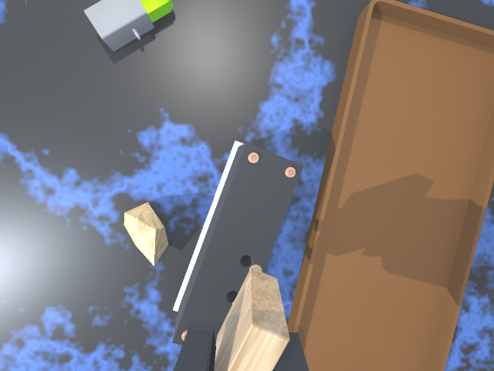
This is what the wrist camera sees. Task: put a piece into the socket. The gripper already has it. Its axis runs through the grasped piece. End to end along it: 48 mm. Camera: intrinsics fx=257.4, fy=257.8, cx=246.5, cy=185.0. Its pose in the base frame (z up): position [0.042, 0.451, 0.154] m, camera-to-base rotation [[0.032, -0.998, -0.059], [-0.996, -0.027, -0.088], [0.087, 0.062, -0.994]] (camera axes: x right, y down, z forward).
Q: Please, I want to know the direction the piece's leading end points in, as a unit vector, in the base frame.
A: [0.10, -0.09, -0.99]
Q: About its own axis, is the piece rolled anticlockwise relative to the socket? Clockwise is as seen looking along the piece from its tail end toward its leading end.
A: No
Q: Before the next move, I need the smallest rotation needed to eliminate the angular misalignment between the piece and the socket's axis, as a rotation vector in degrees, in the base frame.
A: [9, 4, 1]
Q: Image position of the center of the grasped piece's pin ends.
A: (246, 287)
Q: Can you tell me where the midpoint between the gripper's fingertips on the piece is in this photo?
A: (242, 338)
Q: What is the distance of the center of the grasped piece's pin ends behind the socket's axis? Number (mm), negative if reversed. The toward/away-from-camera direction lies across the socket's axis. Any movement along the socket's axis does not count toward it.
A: 1
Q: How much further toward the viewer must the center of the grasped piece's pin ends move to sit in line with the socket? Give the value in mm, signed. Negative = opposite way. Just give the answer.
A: 1
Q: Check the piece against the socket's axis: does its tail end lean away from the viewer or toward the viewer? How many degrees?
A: Away, 1°
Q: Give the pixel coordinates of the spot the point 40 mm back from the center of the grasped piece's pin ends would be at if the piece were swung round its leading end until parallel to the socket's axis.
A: (267, 348)
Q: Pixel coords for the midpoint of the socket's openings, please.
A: (239, 279)
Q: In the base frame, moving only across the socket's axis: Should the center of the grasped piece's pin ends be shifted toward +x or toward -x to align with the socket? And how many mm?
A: +x, 1 mm
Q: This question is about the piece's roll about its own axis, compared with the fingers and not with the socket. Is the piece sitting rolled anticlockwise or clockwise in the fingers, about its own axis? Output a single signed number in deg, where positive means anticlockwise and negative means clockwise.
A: -23
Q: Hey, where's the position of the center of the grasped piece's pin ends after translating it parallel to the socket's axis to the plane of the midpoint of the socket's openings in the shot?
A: (244, 280)
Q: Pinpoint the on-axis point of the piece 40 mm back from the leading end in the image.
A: (245, 358)
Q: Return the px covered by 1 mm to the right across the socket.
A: 2.1
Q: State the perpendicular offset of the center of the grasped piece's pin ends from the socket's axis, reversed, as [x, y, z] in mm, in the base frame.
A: [0.7, 2.4, 0.2]
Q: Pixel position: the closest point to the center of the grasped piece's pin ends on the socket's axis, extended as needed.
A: (241, 286)
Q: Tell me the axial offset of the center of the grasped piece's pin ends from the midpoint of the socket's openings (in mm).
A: 7 mm
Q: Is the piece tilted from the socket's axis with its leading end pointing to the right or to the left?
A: Right
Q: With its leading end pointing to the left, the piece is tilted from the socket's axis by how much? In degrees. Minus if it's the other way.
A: -10
